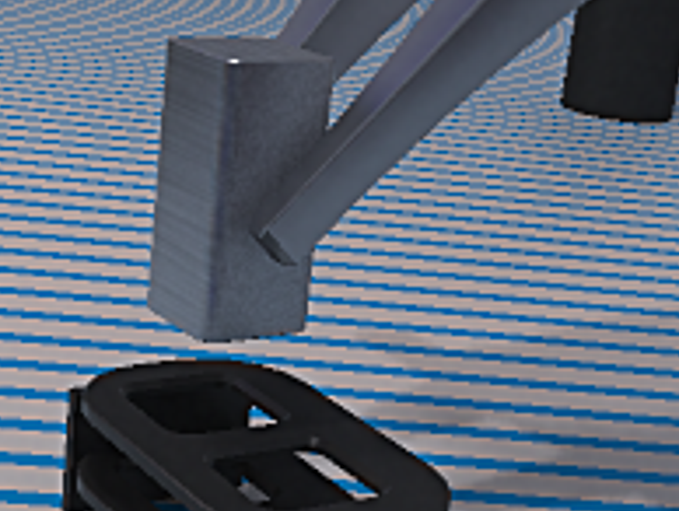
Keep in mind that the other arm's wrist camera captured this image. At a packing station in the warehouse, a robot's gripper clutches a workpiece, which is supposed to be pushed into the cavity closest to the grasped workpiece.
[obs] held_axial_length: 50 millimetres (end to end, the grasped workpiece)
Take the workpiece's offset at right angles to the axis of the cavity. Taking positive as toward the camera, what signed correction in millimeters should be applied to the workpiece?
-3.3 mm
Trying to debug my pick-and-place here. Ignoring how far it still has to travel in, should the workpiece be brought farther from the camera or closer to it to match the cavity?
Farther
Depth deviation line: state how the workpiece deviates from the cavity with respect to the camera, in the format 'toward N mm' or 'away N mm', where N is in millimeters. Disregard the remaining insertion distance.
toward 3.3 mm
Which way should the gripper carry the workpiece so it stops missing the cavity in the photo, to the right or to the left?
It should carry it to the left.
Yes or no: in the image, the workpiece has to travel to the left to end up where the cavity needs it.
Yes
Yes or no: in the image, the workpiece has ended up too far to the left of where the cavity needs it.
No
